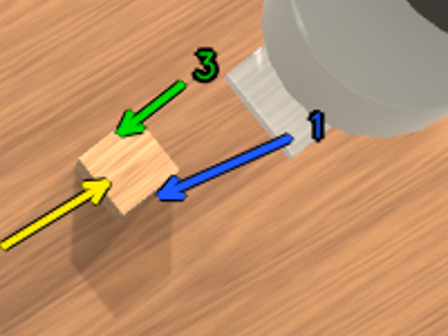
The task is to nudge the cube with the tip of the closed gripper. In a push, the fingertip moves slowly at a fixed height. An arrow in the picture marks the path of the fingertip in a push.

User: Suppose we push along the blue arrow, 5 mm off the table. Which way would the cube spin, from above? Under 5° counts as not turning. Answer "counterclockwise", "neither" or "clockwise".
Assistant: clockwise
